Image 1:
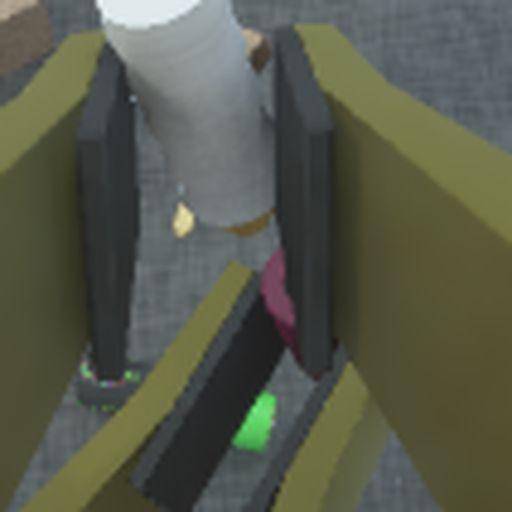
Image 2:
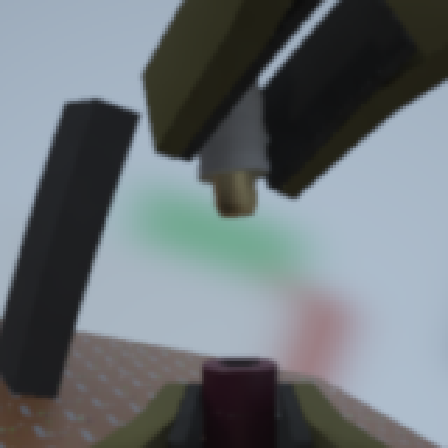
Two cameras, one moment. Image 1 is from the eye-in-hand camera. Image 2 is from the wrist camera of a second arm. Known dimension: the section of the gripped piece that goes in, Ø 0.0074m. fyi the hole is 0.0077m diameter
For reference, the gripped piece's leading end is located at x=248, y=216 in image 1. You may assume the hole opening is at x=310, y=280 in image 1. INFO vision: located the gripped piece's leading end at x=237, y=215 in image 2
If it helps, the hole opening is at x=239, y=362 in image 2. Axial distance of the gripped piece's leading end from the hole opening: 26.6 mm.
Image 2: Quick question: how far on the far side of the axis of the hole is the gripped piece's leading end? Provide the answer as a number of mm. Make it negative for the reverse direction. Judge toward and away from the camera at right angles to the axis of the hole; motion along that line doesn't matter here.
-5

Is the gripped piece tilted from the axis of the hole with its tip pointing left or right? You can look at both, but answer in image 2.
right

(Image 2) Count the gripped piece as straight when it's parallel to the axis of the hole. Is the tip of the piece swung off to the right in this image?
Yes.

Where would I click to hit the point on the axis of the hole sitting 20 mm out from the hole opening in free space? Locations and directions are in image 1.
x=282, y=212

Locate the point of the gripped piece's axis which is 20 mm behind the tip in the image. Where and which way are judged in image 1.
x=203, y=103

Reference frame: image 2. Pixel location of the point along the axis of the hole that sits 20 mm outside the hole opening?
x=239, y=253

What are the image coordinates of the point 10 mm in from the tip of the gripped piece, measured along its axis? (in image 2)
x=232, y=159

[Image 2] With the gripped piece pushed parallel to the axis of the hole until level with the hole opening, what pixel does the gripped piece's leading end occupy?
x=237, y=367

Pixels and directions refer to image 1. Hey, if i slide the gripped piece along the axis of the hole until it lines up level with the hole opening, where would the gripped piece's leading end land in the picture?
x=291, y=306

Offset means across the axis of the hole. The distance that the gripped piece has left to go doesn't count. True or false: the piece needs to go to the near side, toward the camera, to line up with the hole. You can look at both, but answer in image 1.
False
